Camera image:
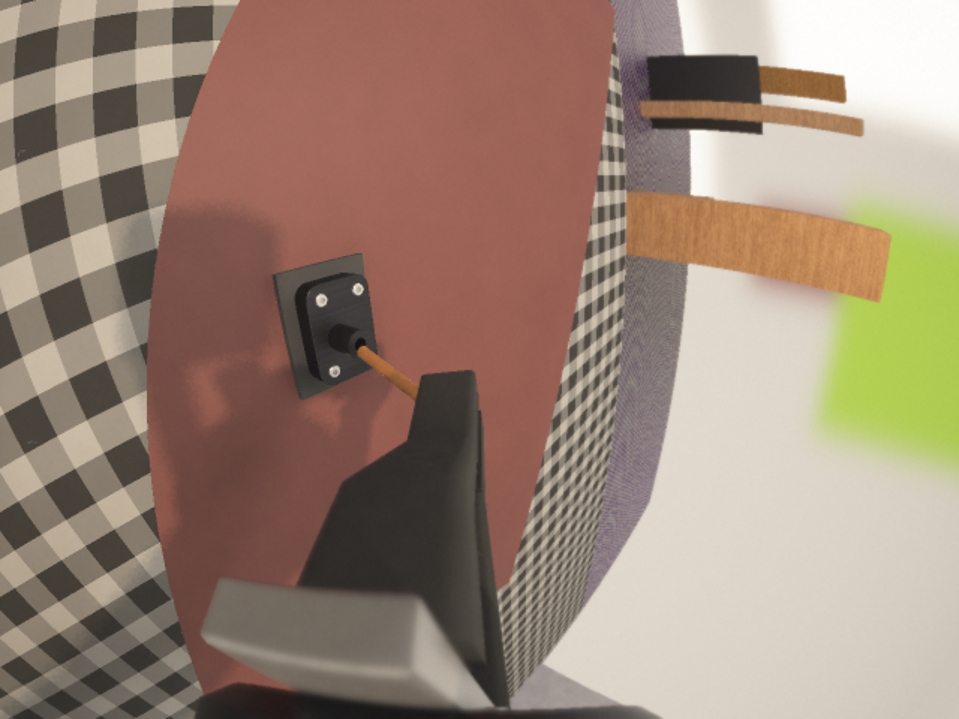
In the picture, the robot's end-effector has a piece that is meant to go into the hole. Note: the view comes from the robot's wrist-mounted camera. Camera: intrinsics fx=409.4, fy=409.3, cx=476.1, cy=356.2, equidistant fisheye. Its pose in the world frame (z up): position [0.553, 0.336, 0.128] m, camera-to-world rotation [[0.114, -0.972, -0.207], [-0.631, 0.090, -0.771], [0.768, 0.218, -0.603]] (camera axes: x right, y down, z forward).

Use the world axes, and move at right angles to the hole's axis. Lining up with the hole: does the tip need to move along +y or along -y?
-y
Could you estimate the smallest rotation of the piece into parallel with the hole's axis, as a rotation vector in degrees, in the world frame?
[2, 12, 0]
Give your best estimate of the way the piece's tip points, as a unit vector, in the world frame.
[0.20, -0.03, -0.98]
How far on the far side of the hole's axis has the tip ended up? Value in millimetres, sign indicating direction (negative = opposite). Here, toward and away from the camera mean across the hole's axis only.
-1
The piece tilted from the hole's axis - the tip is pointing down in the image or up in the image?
up
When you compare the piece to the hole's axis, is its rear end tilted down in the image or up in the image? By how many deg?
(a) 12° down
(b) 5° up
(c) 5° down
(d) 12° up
a
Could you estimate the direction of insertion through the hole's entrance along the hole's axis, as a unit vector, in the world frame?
[0.00, 0.00, -1.00]
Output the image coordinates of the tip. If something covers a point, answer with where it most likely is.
(362, 351)
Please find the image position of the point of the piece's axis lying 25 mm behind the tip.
(407, 386)
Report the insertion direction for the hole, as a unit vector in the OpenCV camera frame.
[-0.77, -0.22, 0.60]
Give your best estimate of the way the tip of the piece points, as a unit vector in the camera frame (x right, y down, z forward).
[-0.71, -0.41, 0.57]
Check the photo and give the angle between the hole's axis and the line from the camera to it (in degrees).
37°
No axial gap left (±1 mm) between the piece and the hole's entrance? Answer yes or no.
no
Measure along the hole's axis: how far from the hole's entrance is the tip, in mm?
3 mm
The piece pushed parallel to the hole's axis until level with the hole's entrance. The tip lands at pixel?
(356, 349)
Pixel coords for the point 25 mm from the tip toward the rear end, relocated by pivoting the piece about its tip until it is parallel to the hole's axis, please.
(412, 370)
